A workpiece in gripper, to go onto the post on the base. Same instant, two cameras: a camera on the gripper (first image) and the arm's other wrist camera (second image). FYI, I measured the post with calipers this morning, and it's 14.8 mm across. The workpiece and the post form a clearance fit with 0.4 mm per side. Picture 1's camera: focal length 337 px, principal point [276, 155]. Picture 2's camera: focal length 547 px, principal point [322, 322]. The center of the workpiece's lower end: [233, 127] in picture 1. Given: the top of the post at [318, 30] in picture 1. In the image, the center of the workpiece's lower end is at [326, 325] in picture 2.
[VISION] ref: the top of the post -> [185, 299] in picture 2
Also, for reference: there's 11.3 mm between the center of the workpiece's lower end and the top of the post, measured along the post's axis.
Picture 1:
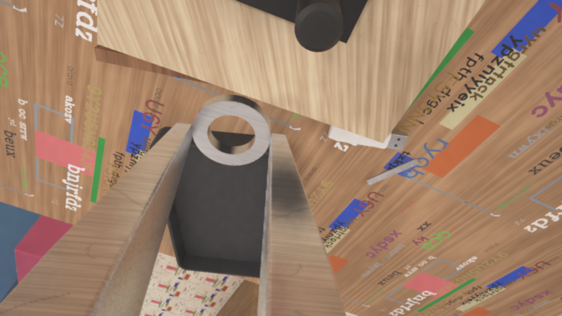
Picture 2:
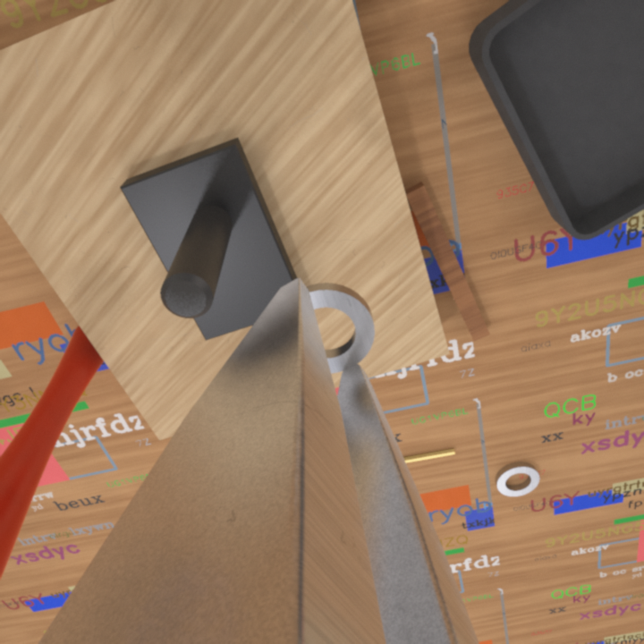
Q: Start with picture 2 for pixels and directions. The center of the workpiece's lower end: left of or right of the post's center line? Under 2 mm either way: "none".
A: Right

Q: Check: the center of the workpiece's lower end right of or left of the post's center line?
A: Right

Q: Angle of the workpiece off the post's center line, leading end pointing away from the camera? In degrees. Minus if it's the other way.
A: 2

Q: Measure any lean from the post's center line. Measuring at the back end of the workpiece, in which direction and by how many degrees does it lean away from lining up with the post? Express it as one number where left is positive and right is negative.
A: +4°

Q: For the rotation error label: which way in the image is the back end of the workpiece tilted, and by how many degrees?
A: Left, 4°

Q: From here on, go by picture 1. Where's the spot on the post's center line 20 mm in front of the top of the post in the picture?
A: [319, 58]

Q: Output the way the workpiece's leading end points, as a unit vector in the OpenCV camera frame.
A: [0.02, -0.63, 0.78]

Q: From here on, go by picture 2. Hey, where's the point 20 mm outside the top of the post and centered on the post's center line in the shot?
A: [171, 338]

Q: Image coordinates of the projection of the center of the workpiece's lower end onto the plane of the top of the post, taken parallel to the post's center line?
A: [324, 304]

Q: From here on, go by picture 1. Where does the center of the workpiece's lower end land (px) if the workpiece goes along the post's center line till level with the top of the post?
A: [238, 109]

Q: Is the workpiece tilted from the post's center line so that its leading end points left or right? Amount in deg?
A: 4 deg left
